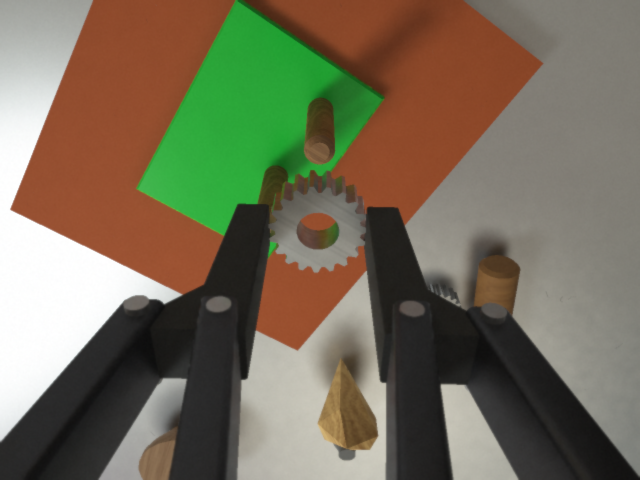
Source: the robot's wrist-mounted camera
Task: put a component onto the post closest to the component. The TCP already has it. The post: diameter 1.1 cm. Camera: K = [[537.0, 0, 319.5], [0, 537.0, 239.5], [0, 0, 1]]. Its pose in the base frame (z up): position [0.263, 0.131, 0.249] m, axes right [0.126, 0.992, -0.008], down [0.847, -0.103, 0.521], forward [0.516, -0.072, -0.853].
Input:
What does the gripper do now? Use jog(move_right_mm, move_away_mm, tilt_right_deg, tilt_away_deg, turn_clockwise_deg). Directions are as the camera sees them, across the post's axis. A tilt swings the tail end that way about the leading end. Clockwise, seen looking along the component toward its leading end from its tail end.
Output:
jog(0.0, 0.0, 0, 0, 0)
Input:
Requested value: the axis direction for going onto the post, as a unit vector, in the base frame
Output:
[0.00, 0.00, -1.00]
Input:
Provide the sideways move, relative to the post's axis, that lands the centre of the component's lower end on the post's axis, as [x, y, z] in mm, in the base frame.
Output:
[0.0, 0.0, 0.0]
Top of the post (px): (319, 152)
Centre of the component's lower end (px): (318, 212)
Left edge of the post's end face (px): (309, 151)
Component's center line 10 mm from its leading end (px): (317, 231)
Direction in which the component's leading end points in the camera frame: [0.01, -0.52, 0.85]
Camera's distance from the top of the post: 18.9 cm
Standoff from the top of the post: 44 mm
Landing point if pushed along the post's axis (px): (319, 152)
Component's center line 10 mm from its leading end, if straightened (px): (317, 231)
